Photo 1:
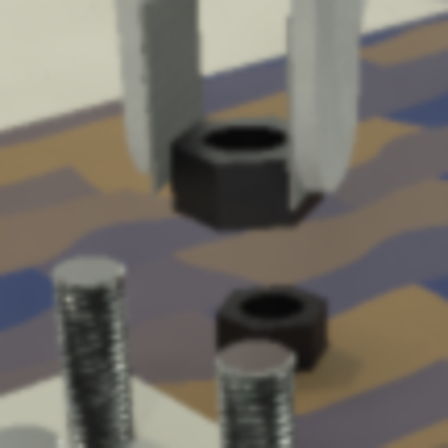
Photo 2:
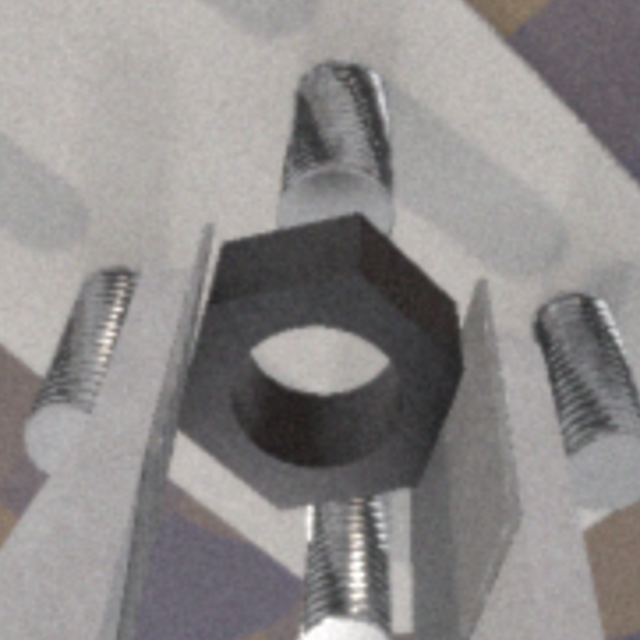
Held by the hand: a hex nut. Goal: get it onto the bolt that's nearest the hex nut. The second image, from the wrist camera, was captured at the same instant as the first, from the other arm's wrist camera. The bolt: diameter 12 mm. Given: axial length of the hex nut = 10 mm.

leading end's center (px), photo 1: (248, 207)
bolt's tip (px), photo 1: (254, 356)
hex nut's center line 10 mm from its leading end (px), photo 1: (246, 140)
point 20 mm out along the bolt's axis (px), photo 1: (250, 230)
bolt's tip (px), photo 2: (335, 220)
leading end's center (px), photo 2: (322, 328)
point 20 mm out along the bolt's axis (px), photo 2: (328, 330)
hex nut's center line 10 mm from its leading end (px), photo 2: (317, 399)
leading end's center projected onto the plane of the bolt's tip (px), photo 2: (330, 203)
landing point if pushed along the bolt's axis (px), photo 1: (253, 351)
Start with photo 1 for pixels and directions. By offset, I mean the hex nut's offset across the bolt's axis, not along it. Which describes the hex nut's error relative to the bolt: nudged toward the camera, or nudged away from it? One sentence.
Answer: It's nudged away from the camera.
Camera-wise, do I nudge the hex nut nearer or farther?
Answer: nearer
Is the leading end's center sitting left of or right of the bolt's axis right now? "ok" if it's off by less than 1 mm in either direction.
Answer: ok
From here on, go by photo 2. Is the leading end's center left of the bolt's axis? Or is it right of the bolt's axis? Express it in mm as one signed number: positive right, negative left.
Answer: -0.5
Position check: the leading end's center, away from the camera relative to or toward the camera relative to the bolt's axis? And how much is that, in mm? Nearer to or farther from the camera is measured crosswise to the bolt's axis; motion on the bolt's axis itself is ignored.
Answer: toward, 1.8 mm
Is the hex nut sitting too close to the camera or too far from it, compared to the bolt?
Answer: Too close
